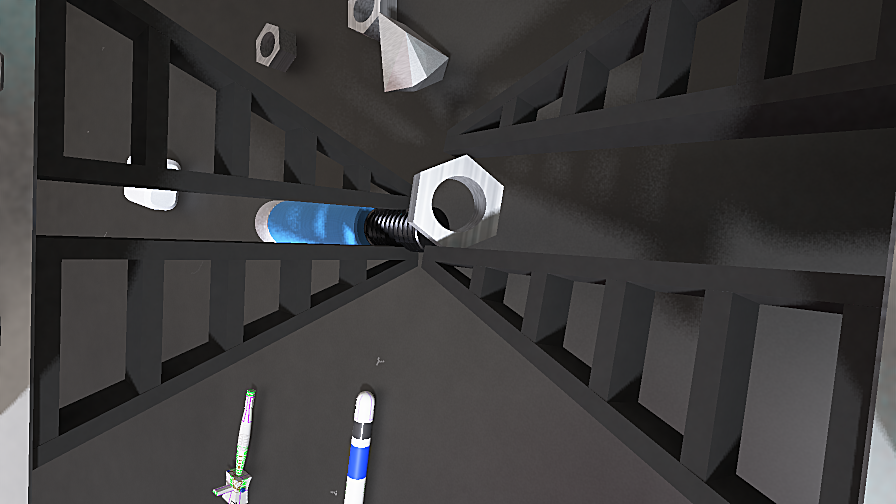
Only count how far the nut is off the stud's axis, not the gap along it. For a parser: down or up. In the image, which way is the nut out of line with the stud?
up
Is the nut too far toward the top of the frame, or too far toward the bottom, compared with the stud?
Too far toward the top
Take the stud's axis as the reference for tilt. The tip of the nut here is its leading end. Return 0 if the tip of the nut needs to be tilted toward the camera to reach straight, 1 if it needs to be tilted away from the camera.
0
